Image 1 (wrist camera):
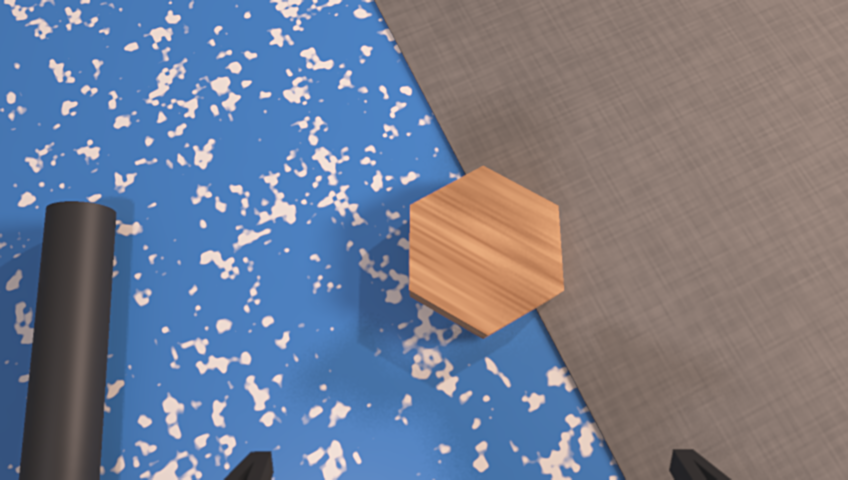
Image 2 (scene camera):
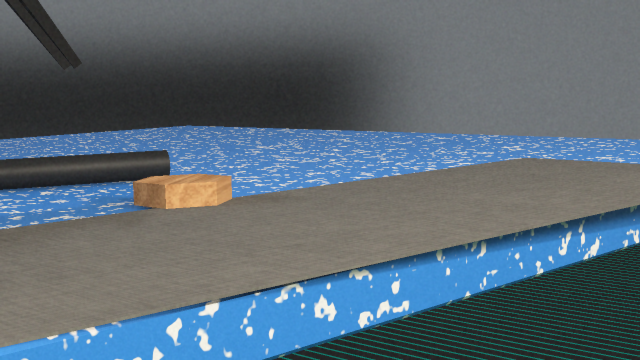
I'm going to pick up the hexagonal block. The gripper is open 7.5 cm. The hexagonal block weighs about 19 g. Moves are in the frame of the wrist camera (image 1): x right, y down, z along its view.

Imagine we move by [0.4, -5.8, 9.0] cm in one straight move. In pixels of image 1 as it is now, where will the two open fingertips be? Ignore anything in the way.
[353, 194] and [565, 194]

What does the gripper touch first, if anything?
Nothing

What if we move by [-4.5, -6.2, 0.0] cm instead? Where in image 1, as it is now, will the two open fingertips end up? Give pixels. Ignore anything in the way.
[32, 133] and [433, 133]
